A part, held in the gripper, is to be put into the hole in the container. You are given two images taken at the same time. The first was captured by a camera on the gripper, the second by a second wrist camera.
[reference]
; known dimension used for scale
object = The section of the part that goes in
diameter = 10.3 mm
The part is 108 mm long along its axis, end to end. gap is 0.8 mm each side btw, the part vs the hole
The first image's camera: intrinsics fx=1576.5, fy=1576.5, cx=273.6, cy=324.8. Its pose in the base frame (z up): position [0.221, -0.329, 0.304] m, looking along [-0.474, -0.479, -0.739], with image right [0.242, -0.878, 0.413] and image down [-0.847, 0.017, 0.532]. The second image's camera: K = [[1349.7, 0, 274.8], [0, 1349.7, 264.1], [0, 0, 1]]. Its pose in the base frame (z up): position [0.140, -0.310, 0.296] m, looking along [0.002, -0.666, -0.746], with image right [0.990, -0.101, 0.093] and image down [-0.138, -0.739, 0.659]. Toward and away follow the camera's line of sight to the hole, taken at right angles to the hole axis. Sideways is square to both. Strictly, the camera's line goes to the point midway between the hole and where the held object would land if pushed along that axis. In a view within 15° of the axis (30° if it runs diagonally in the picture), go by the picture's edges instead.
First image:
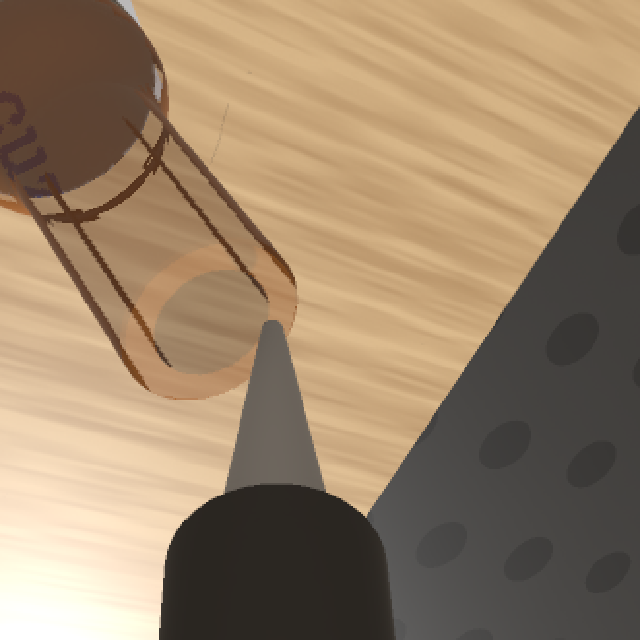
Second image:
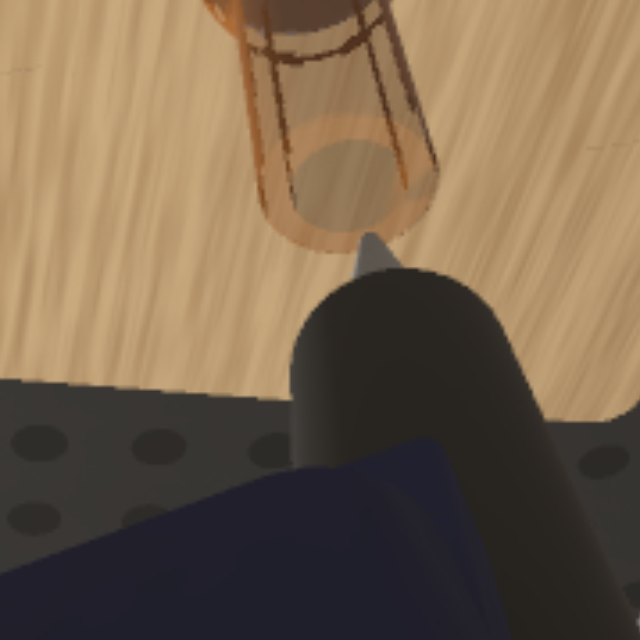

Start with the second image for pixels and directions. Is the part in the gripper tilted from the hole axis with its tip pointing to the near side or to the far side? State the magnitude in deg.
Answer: 24 degrees to the far side

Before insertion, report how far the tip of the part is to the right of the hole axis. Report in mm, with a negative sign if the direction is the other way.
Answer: 1

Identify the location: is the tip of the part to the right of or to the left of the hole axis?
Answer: Right

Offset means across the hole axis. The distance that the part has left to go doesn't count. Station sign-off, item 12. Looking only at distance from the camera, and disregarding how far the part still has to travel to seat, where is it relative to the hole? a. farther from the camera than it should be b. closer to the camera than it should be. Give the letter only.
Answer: a

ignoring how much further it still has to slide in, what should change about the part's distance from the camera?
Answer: make it closer
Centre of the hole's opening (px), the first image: [212, 323]
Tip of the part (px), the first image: [272, 328]
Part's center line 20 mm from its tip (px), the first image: [274, 455]
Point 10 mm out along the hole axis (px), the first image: [254, 381]
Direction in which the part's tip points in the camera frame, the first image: [-0.01, -0.53, 0.85]
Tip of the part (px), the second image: [370, 241]
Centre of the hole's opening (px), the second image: [349, 187]
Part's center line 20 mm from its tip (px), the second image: [385, 308]
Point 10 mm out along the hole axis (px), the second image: [363, 252]
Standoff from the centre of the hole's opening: 3 mm
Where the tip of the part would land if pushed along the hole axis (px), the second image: [365, 220]
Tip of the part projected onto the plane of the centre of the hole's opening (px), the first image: [258, 310]

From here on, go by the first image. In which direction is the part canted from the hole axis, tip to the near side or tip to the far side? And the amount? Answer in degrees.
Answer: 15 degrees to the far side

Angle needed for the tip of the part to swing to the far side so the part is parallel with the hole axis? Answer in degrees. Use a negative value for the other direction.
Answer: -15
